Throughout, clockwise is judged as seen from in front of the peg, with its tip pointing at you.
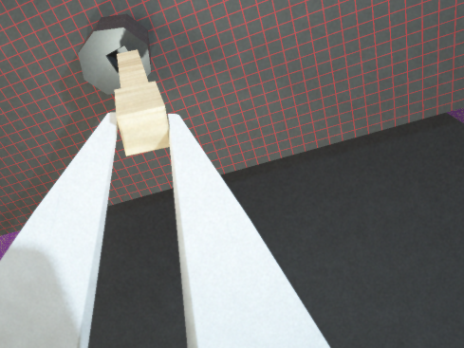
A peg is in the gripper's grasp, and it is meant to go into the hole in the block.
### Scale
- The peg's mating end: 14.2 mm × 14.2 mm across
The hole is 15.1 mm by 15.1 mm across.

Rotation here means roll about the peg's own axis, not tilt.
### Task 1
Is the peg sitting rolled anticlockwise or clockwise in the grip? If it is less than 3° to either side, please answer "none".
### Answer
Clockwise
